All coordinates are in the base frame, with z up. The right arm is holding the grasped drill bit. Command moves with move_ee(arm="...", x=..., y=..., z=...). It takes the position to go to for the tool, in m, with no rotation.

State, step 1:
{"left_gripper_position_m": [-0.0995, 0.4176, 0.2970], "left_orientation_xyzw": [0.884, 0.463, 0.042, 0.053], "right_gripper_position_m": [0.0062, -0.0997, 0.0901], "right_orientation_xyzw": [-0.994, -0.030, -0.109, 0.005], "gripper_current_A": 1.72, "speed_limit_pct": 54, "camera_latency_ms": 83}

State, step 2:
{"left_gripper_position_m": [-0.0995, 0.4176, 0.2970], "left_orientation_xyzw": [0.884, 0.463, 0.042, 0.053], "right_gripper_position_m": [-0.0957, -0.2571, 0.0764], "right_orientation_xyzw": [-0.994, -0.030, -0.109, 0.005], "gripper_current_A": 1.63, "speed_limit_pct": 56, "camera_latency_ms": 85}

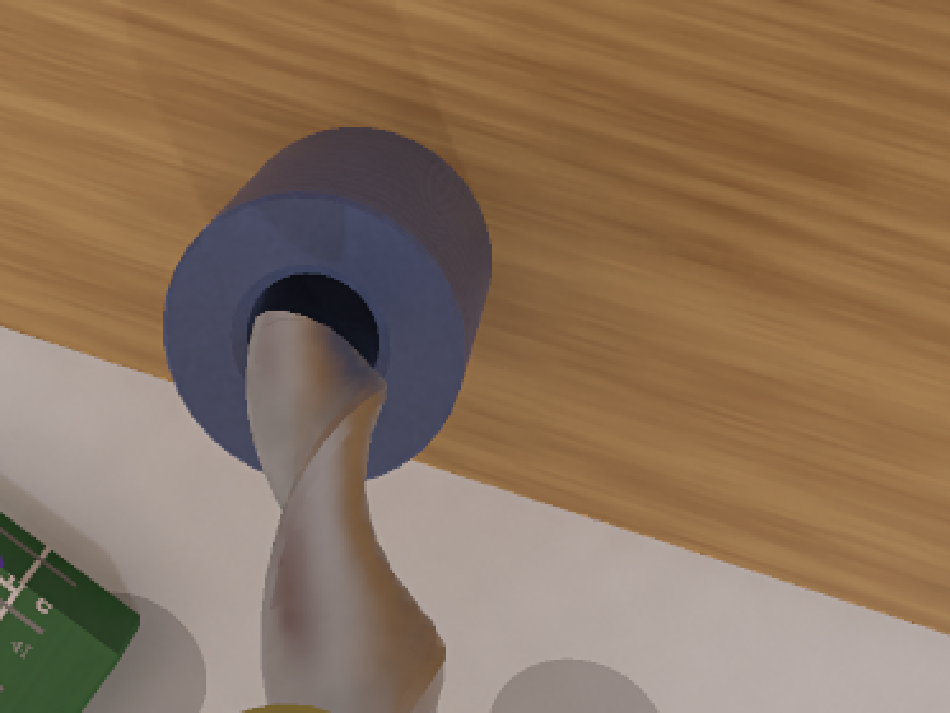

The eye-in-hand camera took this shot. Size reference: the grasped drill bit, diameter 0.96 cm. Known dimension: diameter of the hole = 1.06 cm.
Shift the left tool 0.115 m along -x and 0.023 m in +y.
move_ee(arm="left", x=-0.2145, y=0.4406, z=0.2970)
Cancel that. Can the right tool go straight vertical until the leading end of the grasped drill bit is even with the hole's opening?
move_ee(arm="right", x=-0.0957, y=-0.2571, z=0.0686)
